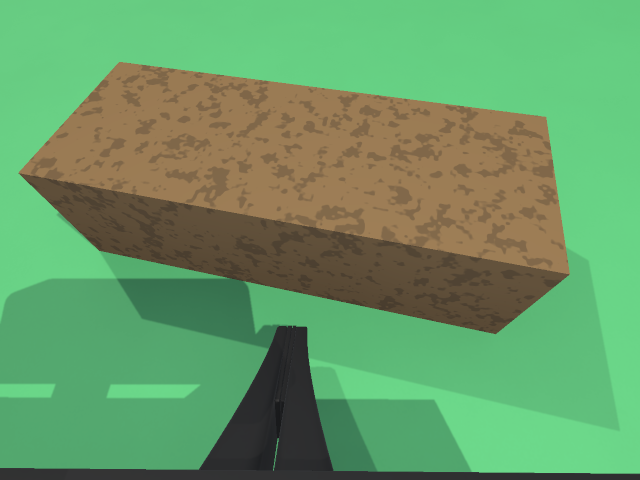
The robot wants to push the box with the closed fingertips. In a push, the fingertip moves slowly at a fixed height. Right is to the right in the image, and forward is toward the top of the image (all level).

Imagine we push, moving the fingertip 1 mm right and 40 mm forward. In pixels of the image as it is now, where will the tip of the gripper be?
(299, 228)

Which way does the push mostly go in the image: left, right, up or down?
up

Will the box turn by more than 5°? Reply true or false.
false

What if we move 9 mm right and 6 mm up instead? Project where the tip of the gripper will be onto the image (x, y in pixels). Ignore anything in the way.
(325, 334)

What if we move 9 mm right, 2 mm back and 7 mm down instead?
(324, 354)
